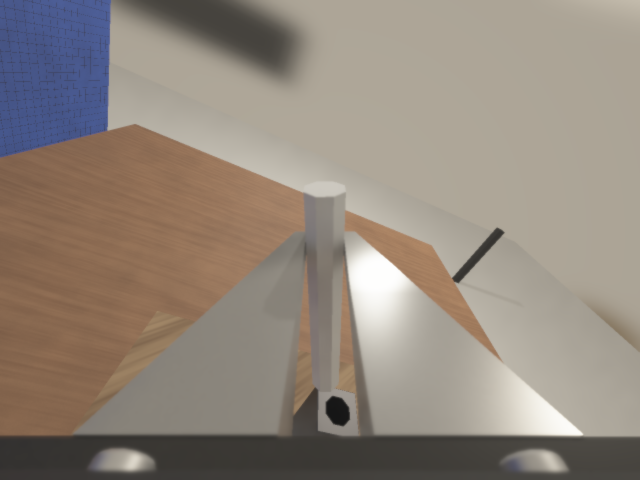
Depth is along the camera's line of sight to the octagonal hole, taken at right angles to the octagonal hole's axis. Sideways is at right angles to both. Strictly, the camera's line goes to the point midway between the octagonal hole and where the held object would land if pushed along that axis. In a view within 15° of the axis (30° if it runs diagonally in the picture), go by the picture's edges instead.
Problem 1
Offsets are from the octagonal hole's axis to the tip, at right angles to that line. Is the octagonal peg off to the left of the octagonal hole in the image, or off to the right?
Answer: It's off to the left.
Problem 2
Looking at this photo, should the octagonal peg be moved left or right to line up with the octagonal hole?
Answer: It should be moved right.
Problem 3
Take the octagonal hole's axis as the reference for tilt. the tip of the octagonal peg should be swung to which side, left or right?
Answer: left
